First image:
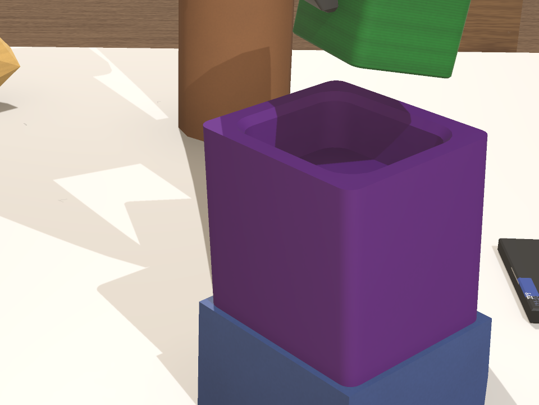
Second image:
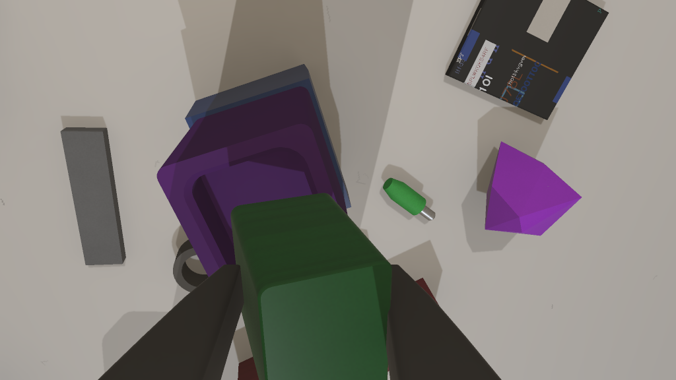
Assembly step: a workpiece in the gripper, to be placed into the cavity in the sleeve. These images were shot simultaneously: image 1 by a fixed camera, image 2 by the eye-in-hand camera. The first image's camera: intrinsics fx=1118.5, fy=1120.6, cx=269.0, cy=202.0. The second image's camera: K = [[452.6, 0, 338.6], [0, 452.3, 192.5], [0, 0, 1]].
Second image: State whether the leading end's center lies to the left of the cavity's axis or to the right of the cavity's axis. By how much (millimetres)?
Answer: right, 7.0 mm
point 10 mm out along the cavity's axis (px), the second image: (262, 242)
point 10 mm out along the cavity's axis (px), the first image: (342, 90)
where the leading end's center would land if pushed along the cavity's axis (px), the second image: (287, 224)
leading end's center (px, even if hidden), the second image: (285, 255)
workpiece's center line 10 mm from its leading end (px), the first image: (378, 13)
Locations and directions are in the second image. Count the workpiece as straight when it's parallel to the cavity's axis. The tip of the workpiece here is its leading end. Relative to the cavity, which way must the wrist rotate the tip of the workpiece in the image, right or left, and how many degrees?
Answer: Right, 15 degrees
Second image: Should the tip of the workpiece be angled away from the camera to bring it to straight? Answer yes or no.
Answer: no
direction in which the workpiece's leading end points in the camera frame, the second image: [-0.34, -0.36, 0.87]
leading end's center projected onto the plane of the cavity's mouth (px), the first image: (368, 124)
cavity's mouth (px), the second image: (264, 225)
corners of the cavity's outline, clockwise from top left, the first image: (234, 124), (335, 90), (454, 133), (351, 175)
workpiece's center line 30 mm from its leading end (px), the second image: (318, 322)
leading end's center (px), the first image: (369, 54)
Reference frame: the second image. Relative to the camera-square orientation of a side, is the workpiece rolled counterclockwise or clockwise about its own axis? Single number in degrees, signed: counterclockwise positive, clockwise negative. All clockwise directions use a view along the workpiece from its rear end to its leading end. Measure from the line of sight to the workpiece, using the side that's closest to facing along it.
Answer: -19
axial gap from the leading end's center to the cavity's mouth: 17.8 mm
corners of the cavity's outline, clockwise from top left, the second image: (183, 183), (294, 148), (336, 263), (238, 292)
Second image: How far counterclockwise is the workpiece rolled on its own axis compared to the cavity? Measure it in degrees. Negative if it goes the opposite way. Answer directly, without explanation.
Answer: -17
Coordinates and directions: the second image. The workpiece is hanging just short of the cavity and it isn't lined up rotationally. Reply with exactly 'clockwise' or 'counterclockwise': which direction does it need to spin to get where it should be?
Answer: counterclockwise
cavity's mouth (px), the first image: (342, 129)
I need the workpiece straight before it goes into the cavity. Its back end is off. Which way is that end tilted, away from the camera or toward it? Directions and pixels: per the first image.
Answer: Away from the camera.
